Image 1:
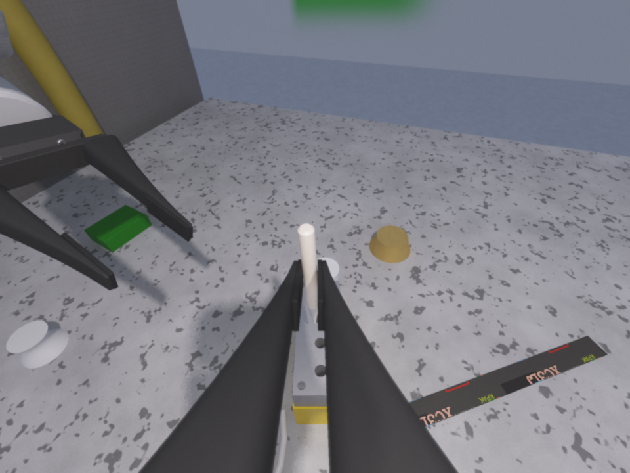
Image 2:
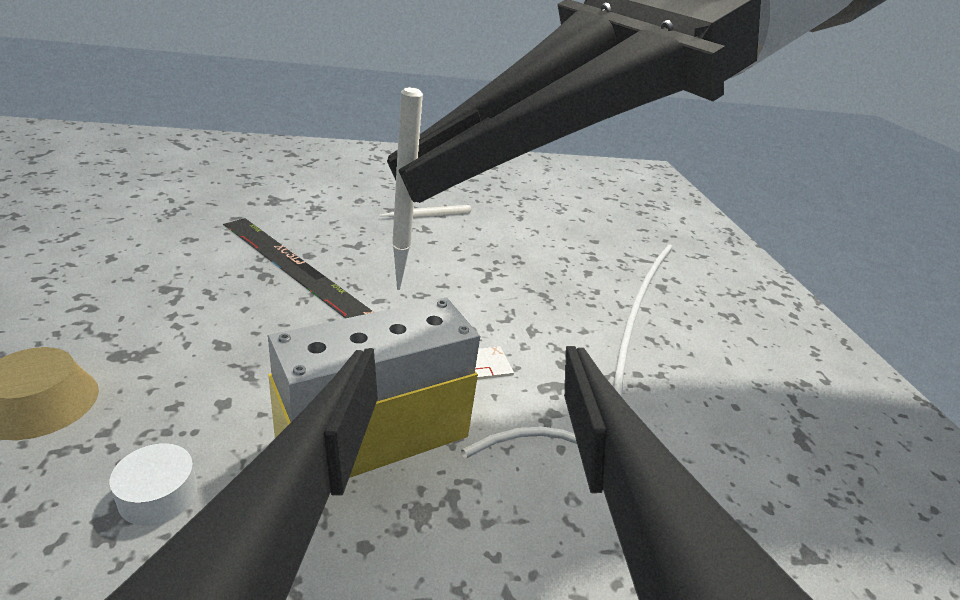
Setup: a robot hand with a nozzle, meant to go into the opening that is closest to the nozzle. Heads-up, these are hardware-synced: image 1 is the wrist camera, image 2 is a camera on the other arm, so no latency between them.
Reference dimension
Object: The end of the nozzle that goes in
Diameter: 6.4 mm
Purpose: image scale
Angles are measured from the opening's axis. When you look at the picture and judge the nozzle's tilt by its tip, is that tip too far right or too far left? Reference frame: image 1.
The tip is too far right.
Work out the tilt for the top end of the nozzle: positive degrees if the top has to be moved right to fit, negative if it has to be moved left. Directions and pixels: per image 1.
+2°
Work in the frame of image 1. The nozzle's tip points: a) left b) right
b
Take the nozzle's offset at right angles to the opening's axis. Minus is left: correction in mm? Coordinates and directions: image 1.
3.3 mm
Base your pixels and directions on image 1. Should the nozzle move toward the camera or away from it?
toward
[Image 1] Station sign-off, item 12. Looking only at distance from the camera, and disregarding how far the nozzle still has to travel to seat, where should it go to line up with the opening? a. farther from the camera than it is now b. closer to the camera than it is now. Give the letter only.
b
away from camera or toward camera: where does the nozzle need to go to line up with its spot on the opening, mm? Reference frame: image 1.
toward camera, 2.3 mm
